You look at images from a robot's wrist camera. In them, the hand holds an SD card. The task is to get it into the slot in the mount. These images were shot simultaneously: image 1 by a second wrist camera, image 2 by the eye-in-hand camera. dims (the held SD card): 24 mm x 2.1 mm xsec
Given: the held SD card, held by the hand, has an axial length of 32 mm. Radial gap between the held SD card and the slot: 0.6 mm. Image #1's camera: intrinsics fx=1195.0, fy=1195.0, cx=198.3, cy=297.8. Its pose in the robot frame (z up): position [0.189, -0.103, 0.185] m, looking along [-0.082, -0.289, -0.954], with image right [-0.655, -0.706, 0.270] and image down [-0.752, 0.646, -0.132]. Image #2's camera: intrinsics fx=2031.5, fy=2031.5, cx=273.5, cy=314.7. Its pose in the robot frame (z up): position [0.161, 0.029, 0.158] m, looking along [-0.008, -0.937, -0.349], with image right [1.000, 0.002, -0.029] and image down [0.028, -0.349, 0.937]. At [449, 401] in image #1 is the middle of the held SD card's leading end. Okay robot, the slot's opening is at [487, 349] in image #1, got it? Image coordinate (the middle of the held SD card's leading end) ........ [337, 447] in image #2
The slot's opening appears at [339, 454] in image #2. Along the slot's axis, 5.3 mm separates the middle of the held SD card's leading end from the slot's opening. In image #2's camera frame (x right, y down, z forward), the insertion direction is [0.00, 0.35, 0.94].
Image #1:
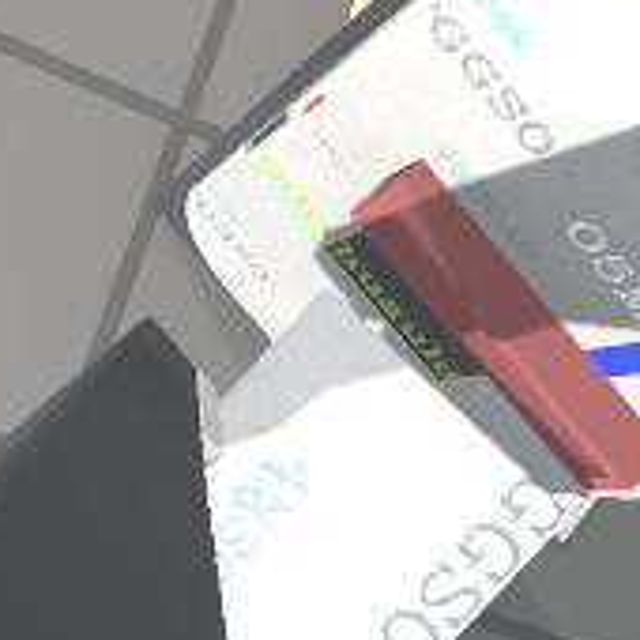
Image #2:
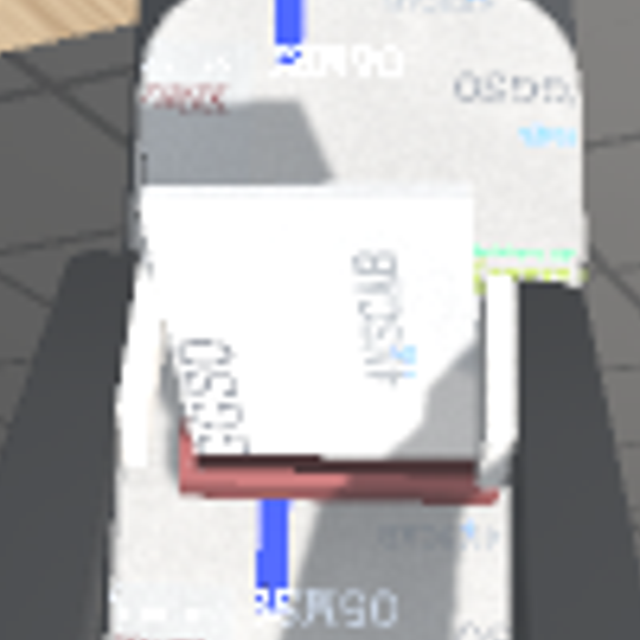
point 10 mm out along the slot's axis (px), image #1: [397, 443]
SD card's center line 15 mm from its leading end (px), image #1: [305, 555]
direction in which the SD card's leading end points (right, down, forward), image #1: [0.68, -0.74, -0.03]
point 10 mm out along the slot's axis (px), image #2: [343, 420]
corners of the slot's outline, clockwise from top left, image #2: [195, 432], [484, 440], [485, 477], [193, 469]
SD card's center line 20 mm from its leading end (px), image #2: [317, 297]
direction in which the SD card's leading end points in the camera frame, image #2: [0.10, 0.62, 0.77]
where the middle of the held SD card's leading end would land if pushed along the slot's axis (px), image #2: [335, 464]
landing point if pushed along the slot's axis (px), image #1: [496, 352]
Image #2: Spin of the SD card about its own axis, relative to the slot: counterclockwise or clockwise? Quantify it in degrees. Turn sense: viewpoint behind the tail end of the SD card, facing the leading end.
2° clockwise
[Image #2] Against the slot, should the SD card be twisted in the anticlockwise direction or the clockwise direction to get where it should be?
anticlockwise
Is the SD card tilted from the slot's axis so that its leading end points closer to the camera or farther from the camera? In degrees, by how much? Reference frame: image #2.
18° closer
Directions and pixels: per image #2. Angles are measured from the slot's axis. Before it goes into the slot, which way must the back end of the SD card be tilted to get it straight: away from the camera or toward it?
The back end must be tilted 18° toward the camera.
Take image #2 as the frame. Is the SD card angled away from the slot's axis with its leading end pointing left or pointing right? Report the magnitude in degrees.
8° right
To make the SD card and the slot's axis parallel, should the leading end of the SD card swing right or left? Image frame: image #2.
left
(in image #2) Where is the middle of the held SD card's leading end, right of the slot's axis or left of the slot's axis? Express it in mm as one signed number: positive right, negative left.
-0.2
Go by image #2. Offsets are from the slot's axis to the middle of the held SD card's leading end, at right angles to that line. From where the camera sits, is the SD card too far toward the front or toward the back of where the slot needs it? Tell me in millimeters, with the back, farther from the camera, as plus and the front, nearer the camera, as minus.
-1.0 mm
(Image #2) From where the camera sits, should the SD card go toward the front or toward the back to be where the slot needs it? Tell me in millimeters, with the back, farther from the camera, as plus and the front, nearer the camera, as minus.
+1.0 mm
